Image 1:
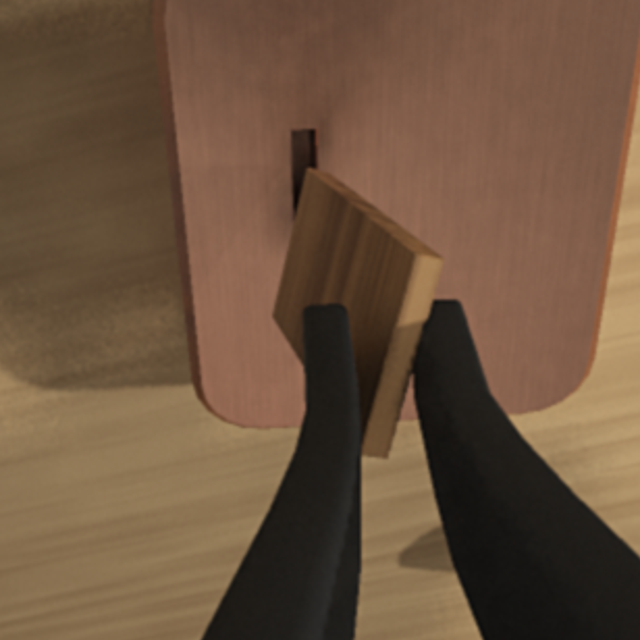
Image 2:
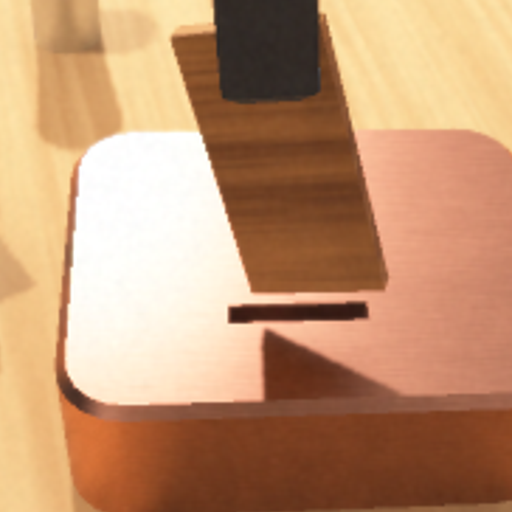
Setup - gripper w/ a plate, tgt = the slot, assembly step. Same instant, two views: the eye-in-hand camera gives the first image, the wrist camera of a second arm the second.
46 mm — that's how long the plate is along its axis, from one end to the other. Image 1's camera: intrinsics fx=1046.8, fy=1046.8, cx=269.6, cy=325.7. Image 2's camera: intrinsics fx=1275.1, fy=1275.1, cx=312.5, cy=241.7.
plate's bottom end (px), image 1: [299, 245]
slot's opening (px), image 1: [305, 201]
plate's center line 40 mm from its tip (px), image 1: [383, 340]
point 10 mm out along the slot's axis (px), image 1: [310, 235]
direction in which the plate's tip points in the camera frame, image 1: [-0.19, -0.32, 0.93]
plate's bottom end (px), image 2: [319, 287]
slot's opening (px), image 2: [298, 312]
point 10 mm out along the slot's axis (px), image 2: [300, 268]
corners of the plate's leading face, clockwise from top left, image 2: [257, 282], [389, 278], [385, 292], [252, 295]
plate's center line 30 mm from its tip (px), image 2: [274, 124]
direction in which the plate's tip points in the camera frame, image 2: [0.22, 0.79, 0.57]
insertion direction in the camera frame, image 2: [-0.04, 0.71, 0.70]
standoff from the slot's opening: 7.2 mm
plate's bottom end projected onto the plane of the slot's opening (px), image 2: [317, 318]
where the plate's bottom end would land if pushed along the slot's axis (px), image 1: [296, 220]
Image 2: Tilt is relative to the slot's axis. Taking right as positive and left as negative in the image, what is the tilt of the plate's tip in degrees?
15.6°
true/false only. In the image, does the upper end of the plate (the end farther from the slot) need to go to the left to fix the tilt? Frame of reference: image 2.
false
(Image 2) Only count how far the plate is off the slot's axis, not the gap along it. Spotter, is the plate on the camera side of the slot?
Yes
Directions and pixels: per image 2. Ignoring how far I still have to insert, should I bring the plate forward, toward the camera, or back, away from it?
I should bring it back.
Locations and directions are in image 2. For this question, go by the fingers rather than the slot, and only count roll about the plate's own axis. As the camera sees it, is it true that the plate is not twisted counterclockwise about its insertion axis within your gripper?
Yes
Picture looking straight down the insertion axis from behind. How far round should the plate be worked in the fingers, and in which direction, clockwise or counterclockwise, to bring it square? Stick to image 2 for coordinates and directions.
15.7° counterclockwise
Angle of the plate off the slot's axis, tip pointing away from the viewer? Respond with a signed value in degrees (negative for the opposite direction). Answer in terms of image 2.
-8.4
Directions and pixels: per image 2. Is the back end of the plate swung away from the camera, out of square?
Yes
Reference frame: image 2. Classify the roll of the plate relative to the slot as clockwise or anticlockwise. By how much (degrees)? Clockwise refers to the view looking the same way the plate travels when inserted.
clockwise, 17.4 degrees
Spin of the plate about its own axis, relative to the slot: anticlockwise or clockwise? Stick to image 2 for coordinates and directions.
clockwise
